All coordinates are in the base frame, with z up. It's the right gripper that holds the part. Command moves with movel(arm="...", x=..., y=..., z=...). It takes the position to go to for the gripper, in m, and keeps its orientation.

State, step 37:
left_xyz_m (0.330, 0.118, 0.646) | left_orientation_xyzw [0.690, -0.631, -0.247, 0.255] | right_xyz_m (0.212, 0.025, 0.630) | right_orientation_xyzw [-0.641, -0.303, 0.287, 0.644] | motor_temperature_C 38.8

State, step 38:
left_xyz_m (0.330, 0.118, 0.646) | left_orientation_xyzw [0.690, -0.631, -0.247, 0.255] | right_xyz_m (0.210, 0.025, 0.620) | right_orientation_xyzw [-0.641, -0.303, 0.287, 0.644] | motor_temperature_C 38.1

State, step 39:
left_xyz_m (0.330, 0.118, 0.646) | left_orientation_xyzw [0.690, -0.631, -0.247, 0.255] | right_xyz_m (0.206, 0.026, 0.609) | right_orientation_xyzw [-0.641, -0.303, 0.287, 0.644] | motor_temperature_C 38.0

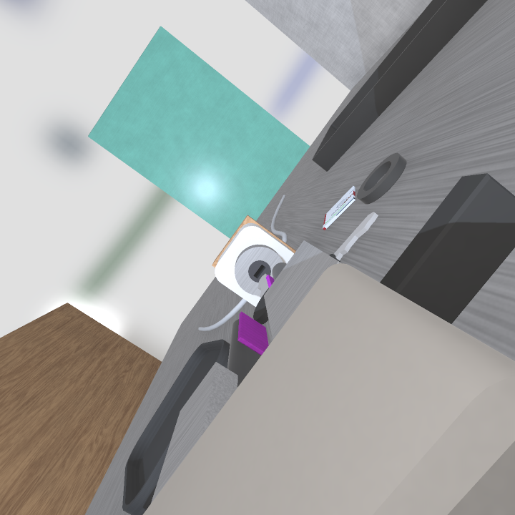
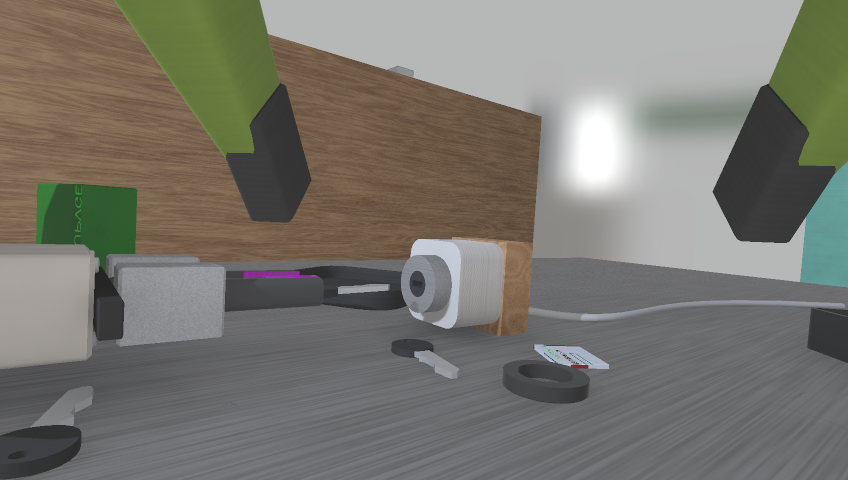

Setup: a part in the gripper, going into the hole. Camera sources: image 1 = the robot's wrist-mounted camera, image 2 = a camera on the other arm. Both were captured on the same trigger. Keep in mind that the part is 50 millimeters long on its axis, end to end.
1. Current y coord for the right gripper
0.026
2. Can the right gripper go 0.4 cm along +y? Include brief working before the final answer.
Now at (0.206, 0.026, 0.609)
Move by (0.000, 0.004, 0.000)
x: 0.206 + 0.000 = 0.206
y: 0.026 + 0.004 = 0.030
z: 0.609 + 0.000 = 0.609
Answer: movel(arm="right", x=0.206, y=0.030, z=0.609)
